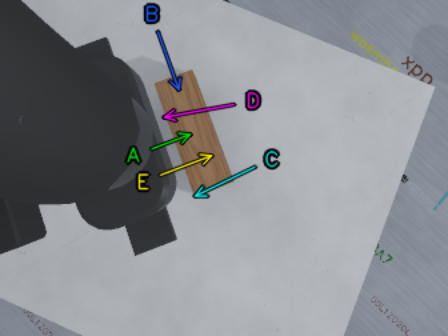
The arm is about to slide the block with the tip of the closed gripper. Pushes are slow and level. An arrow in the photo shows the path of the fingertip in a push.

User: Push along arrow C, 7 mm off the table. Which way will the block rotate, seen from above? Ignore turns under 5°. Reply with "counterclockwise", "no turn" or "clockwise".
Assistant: clockwise
